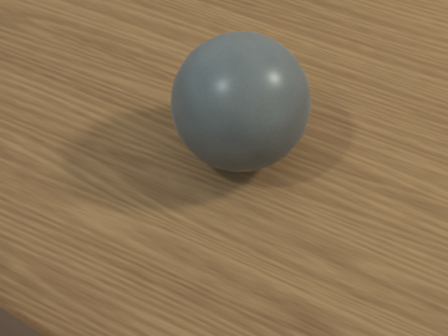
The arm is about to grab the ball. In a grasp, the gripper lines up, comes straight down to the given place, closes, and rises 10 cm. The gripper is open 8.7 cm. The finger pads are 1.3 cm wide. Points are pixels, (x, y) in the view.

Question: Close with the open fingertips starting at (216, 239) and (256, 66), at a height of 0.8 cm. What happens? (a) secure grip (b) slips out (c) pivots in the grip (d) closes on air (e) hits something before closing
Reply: a
